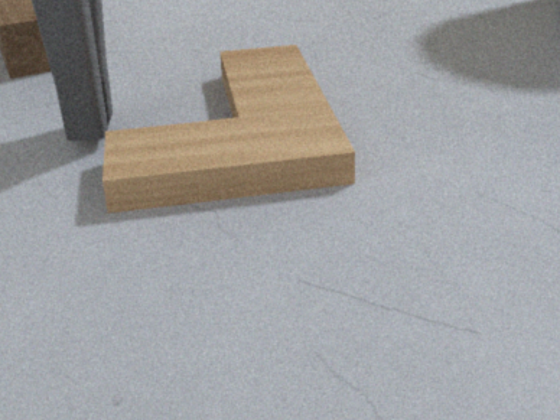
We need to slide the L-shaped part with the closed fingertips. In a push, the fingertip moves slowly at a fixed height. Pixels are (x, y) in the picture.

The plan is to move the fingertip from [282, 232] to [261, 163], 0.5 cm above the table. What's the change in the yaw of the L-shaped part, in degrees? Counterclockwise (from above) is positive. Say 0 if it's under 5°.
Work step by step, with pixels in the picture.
In the picture, it goes mostly up.
The center of mass is at [248, 124].
The push's line passes through the center of mass.
Pushing up, through the center of mass, slides it with almost no turn.
Answer: 0
